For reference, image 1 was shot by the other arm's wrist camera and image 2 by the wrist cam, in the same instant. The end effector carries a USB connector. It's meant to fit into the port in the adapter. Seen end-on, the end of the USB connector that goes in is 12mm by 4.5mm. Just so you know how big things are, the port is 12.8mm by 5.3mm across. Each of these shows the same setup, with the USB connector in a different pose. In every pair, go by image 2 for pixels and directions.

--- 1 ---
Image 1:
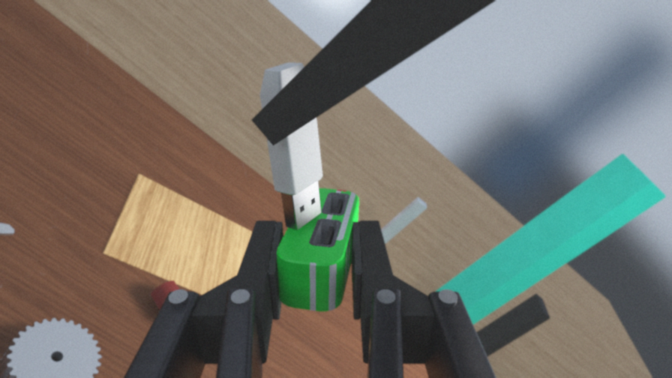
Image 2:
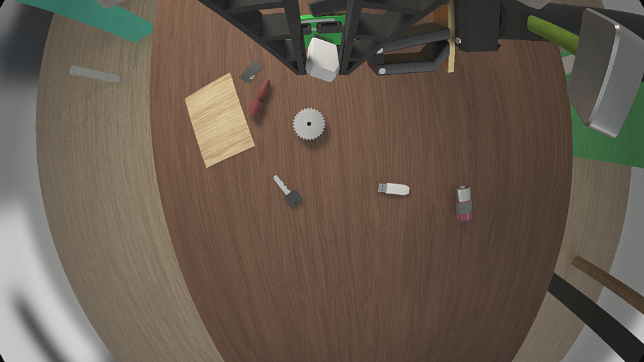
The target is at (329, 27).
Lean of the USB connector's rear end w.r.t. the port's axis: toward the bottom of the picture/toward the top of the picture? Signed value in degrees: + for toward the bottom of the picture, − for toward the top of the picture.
6
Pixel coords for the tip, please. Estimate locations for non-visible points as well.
(322, 39)

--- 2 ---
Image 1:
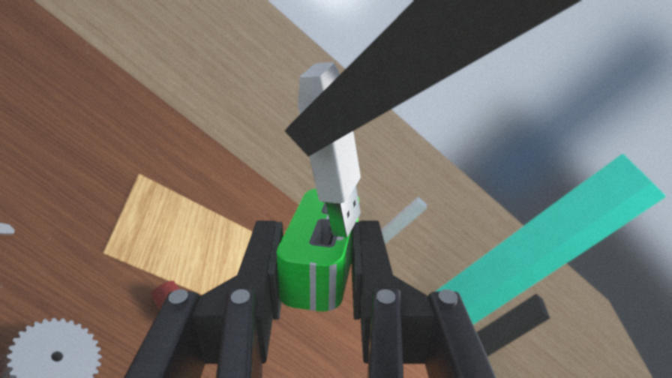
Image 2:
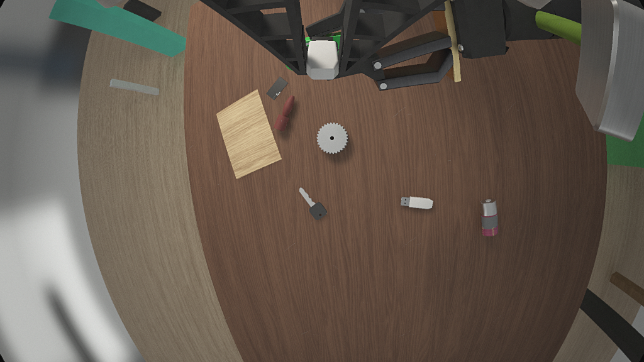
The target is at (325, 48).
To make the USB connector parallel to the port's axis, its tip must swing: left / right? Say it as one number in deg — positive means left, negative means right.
-7
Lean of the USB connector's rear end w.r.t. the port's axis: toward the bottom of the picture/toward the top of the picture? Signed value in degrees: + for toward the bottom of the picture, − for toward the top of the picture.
9
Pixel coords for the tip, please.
(322, 39)

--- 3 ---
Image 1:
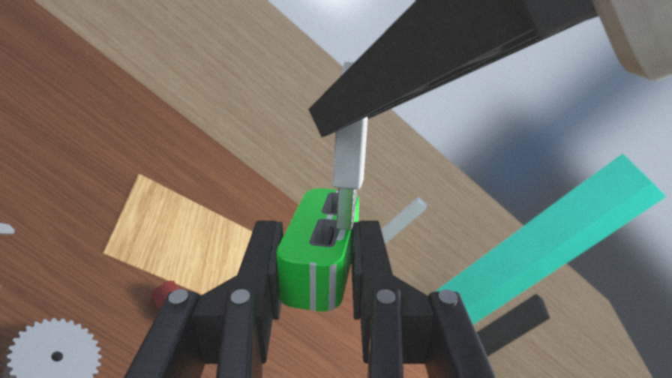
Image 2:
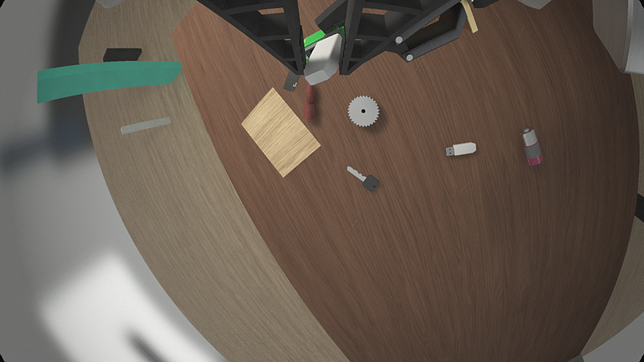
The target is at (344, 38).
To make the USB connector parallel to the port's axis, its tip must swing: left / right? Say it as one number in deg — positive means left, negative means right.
14
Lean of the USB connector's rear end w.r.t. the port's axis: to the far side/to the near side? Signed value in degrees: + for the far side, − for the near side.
5
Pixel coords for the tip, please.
(334, 34)
